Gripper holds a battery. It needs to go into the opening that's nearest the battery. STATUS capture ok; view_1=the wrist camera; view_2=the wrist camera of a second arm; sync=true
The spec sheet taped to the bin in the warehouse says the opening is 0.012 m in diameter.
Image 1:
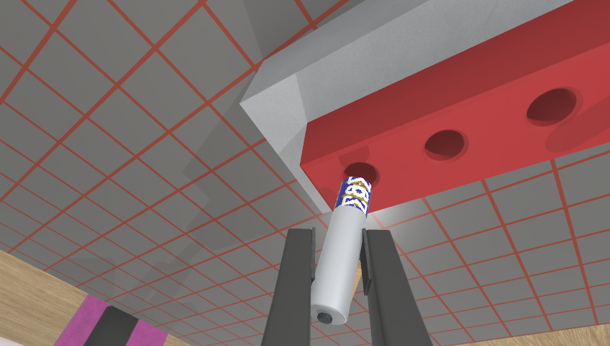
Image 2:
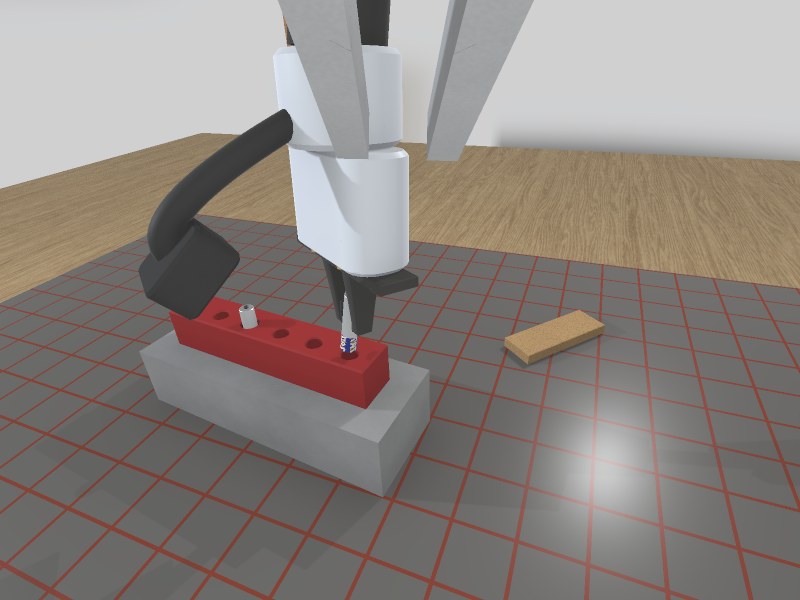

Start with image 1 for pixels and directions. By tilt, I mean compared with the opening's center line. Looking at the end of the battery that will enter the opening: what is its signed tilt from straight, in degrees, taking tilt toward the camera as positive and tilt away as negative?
3°
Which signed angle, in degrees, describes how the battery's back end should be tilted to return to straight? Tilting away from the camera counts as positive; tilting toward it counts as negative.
-3°
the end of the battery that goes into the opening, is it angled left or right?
right
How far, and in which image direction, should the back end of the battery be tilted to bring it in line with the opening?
12° to the right
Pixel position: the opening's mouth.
(359, 177)
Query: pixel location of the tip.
(356, 186)
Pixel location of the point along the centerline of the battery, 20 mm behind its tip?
(345, 234)
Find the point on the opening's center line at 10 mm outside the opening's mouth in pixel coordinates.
(361, 197)
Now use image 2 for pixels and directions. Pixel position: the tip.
(348, 347)
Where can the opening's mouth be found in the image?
(349, 353)
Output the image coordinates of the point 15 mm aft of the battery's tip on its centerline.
(350, 330)
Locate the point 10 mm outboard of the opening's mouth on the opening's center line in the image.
(348, 341)
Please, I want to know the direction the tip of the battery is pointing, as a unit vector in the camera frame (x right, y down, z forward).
[-0.13, 0.78, 0.61]
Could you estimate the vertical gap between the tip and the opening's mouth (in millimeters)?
6
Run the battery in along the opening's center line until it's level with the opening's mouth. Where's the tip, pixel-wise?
(349, 355)
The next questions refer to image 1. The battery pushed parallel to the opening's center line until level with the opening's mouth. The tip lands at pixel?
(356, 175)
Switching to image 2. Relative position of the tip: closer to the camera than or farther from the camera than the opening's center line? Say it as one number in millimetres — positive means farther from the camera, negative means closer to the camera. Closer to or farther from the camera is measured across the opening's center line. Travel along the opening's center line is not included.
-2
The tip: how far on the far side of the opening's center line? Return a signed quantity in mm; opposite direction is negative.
-2
